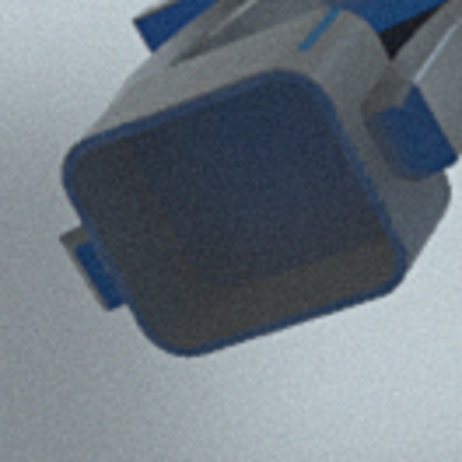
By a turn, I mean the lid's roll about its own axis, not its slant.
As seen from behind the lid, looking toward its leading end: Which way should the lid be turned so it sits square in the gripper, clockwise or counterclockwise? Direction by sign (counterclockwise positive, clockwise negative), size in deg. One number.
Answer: -4
